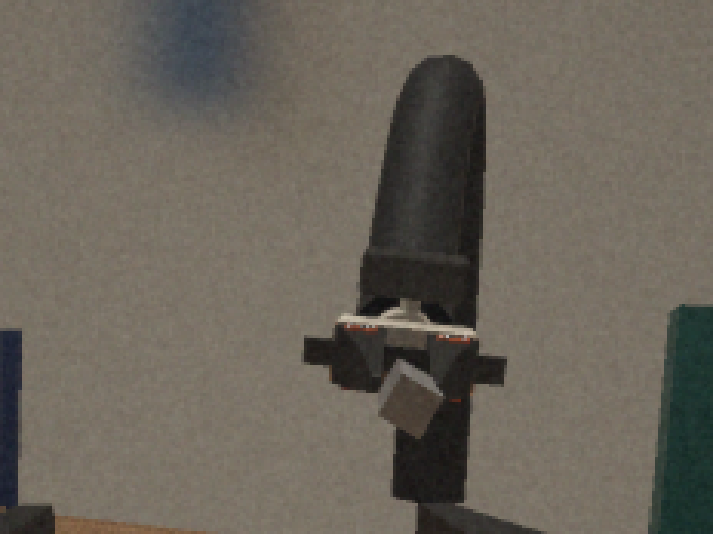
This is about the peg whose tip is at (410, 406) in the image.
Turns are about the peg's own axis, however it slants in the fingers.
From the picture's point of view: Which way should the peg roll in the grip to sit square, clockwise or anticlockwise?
Anticlockwise

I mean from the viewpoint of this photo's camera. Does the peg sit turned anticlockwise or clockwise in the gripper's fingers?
Clockwise

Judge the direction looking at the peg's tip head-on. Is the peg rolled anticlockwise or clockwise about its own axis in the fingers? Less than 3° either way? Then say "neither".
Clockwise

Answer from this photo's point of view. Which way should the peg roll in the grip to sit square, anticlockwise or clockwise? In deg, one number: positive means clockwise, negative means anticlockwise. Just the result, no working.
-23
